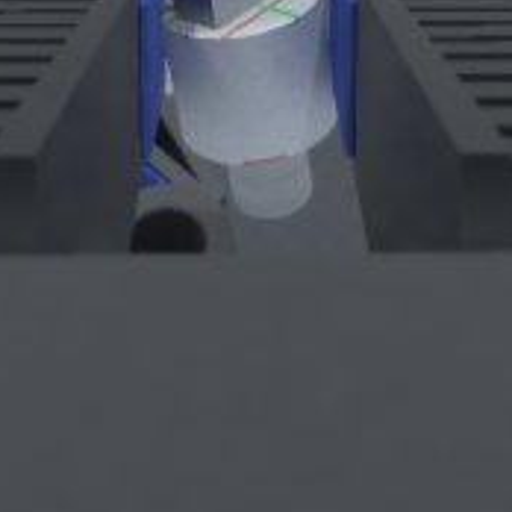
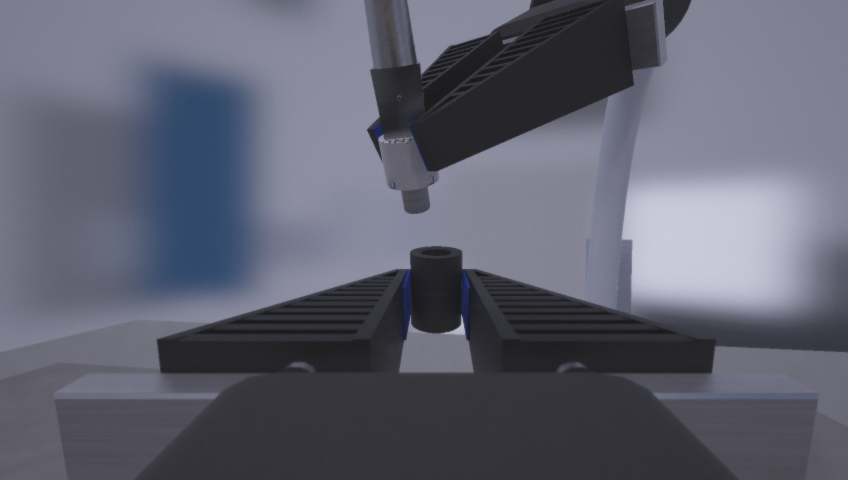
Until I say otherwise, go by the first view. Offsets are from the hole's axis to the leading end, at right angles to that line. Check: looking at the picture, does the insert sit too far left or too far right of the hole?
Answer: Too far right
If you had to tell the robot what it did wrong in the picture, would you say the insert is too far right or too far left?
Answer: I'd say it's too far right.
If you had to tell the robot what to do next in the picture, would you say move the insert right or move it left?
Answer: I'd say move it left.
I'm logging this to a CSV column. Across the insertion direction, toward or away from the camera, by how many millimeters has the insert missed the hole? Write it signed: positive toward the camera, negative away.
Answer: 3.1
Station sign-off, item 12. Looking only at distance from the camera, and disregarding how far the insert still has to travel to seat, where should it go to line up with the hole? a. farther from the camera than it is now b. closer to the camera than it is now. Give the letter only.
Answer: a
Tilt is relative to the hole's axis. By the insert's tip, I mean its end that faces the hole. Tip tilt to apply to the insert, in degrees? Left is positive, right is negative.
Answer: +8°
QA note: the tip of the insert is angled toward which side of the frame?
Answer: Right
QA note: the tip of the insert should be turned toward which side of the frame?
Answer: Left
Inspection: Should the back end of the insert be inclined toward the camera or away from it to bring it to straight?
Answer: The back end should be inclined 17° toward the camera.
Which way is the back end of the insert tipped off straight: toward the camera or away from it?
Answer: The back end is tipped away from the camera.
